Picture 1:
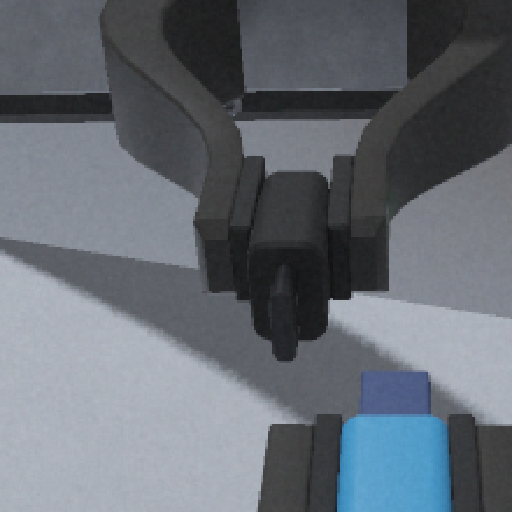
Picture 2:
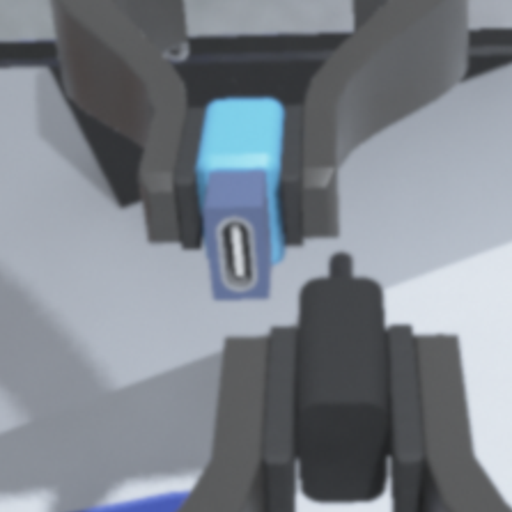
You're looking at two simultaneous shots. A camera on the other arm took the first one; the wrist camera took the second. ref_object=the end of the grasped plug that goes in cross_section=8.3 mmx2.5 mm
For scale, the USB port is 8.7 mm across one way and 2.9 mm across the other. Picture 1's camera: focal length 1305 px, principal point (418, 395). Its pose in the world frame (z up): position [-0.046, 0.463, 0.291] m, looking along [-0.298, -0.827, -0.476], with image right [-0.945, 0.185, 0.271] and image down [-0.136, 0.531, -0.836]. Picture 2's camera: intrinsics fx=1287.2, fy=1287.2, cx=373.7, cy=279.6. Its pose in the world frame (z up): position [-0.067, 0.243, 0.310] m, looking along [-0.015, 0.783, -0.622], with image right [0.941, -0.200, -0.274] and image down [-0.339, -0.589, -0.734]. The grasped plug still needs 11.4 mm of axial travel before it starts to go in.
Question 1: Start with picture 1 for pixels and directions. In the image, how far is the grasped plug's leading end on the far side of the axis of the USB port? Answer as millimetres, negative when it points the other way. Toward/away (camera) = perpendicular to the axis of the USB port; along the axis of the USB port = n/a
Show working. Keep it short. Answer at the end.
Picture 1: tip at (282, 329), USB port at (395, 423)
Picture 2: tip at (341, 284), USB port at (237, 254)
Let g be the gap along the axis, d the offset away from picture 1's camera, and s the offset to the right in picture 1
s ≈ -11.8 mm
In picture 1 it looks 9.5 mm out along the axis: 0.6 g - 0.8 d - 0.06 s = 9.5
In picture 2 it looks 1.8 mm out along the axis: 0.55 g + 0.81 d + 0.2 s = 1.8
Solving: g = 11.3 mm, d = -2.5 mm
Answer: -2.5
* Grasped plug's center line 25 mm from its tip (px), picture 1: (298, 218)
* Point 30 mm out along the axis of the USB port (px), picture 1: (395, 268)
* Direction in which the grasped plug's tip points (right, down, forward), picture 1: [0.01, 0.57, -0.82]
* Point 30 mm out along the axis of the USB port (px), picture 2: (217, 433)
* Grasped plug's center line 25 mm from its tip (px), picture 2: (342, 450)
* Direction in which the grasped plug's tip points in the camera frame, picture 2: [-0.03, -0.57, 0.82]
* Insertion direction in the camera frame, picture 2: [-0.03, -0.56, 0.83]
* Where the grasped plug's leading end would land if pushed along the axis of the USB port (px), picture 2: (340, 225)
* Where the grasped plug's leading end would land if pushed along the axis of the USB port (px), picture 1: (273, 394)
